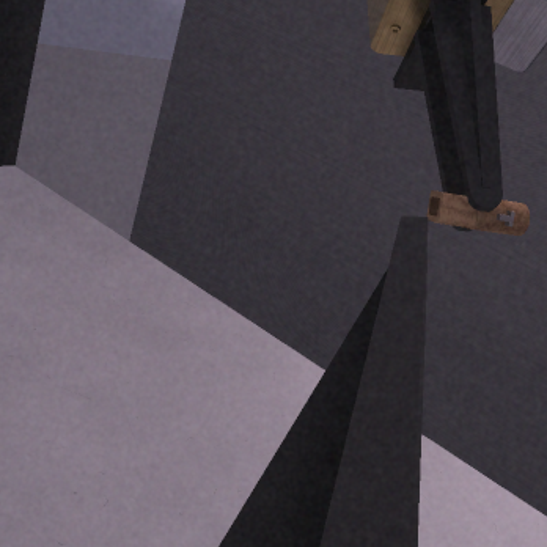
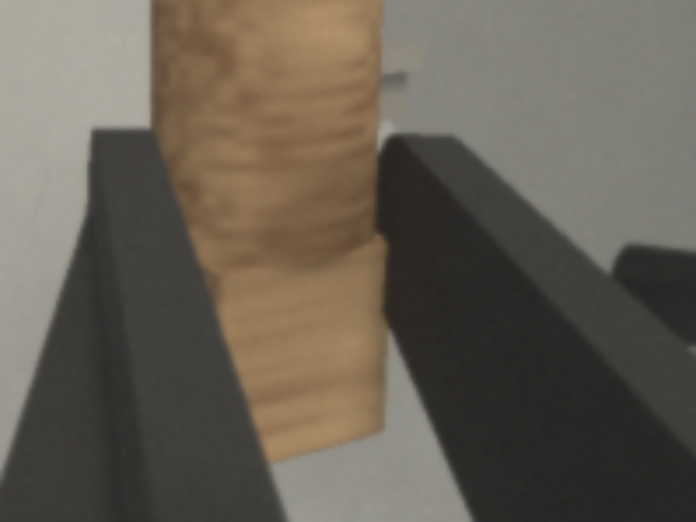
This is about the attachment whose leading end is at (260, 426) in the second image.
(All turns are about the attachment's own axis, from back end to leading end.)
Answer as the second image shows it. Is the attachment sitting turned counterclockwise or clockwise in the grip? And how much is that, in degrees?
Counterclockwise, 26.6°
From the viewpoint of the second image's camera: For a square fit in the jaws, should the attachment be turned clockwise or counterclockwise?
Clockwise
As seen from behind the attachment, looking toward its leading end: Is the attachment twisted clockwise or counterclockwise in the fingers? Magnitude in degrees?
Counterclockwise, 26.6°
